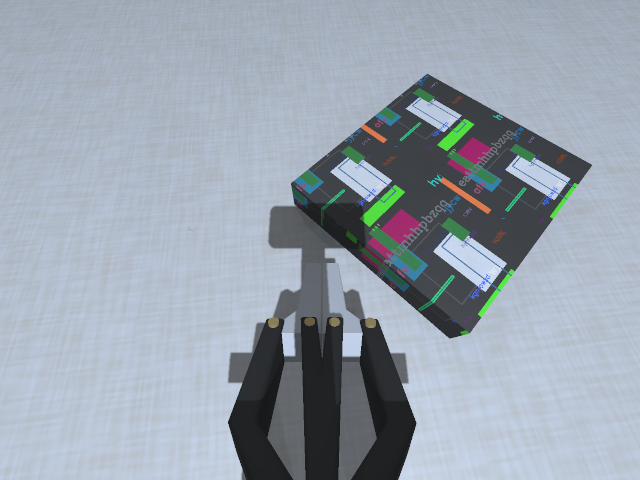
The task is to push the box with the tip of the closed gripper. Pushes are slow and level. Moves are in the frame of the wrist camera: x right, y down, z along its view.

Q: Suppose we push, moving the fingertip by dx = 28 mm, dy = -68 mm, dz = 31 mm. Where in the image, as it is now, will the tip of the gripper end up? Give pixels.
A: (362, 172)

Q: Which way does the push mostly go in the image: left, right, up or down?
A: up

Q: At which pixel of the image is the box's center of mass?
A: (436, 185)

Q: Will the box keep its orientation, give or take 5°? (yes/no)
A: no

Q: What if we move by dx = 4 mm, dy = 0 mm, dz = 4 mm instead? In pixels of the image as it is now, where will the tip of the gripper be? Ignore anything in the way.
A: (329, 274)

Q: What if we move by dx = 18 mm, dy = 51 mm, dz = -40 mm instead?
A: (363, 402)

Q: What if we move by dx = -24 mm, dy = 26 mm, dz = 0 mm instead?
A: (280, 319)

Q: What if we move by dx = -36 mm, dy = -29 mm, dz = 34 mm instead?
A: (270, 228)

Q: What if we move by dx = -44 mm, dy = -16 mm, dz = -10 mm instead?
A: (242, 249)

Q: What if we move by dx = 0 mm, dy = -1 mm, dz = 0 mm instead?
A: (321, 273)
